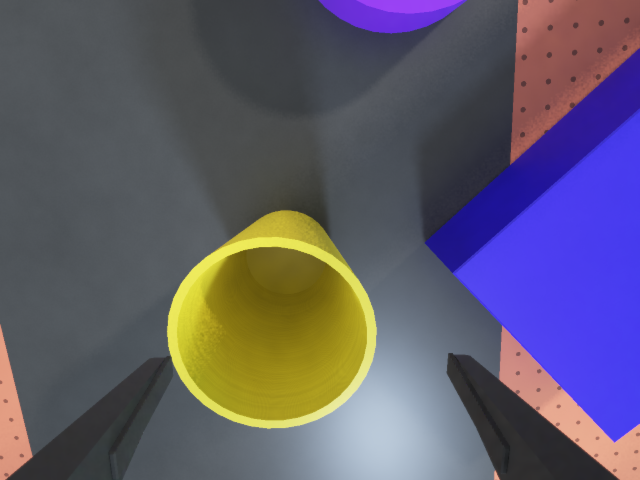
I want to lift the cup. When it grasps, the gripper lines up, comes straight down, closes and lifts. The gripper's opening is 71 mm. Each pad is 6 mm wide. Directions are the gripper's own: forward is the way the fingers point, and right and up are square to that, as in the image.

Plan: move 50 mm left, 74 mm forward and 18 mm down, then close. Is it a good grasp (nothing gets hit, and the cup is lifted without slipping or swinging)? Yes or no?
Yes

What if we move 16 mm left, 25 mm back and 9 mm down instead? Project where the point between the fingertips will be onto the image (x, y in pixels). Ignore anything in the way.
(233, 464)

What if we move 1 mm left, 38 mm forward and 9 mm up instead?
(308, 281)
